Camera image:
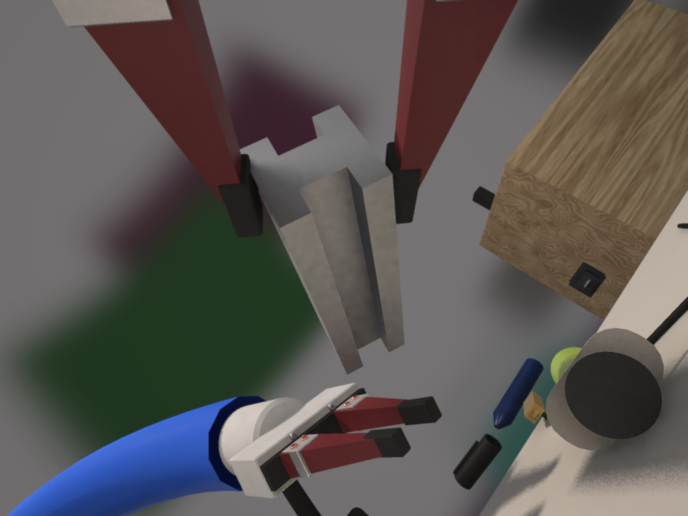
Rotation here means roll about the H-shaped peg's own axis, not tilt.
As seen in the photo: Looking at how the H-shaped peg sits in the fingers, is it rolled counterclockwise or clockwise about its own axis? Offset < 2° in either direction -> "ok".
Counterclockwise
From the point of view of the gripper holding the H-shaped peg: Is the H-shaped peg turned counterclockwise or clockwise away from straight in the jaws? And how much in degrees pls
Counterclockwise, 21°
